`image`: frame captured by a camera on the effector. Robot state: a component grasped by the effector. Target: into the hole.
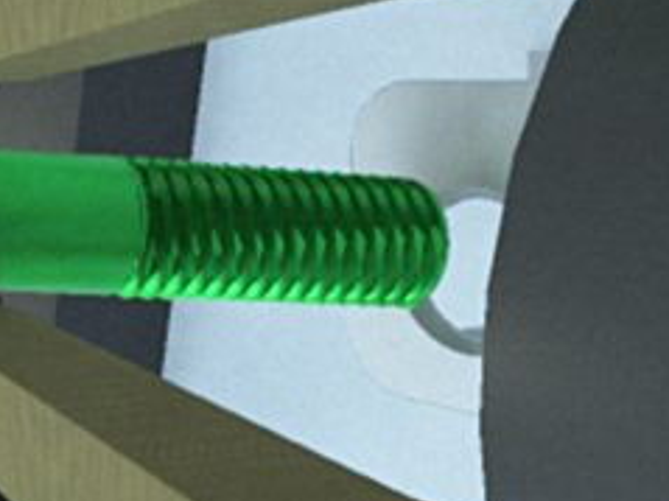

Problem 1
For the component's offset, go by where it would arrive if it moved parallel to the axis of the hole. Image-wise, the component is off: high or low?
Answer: High
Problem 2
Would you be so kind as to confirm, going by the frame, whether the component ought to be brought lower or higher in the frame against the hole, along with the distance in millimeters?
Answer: Lower, 5.3 mm
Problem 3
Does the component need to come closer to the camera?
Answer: Yes.
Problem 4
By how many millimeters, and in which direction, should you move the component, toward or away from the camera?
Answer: 4.2 mm toward the camera
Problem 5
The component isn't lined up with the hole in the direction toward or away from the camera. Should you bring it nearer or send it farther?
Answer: Nearer
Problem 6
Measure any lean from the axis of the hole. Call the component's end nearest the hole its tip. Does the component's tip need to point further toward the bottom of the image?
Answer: No
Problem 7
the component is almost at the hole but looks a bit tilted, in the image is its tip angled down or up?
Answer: its tip is angled down.
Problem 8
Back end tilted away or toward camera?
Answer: away
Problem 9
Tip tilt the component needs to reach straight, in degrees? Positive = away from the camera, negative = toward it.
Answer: +14.5°
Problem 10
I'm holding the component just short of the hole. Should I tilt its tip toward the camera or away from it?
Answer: Away from the camera.
